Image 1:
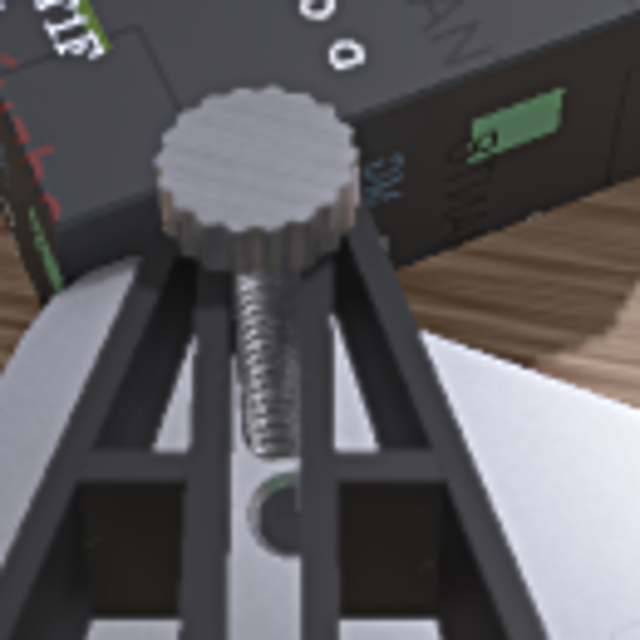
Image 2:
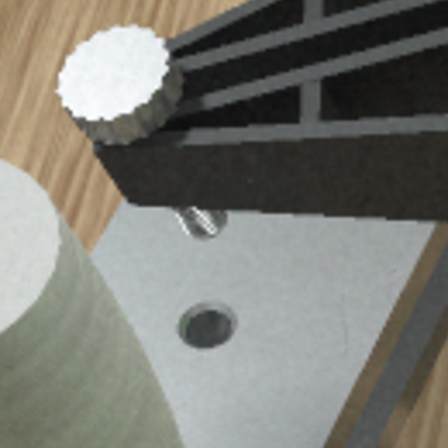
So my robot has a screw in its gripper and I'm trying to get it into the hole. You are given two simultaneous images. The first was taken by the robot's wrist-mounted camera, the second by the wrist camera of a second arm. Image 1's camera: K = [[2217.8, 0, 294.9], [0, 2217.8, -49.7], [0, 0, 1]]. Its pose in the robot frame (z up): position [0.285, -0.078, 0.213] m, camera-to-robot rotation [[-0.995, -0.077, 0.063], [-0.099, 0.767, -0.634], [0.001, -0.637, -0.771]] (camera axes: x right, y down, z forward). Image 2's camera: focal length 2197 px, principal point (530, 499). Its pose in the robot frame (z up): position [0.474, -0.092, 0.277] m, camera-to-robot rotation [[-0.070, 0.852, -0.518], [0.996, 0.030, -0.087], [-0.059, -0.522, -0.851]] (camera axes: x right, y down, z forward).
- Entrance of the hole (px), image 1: (294, 514)
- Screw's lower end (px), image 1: (279, 434)
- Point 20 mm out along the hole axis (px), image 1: (294, 408)
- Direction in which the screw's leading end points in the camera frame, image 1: [0.05, 0.76, 0.64]
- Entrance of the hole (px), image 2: (207, 325)
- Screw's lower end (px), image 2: (207, 222)
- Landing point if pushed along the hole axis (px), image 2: (239, 330)
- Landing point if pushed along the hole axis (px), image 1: (280, 562)

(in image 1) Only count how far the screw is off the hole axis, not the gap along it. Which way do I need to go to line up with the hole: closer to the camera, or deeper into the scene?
Deeper into the scene.

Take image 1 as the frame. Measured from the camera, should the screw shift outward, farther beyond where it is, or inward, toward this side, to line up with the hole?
Outward

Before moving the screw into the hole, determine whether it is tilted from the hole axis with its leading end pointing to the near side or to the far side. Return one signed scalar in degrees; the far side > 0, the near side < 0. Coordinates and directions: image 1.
-10.3
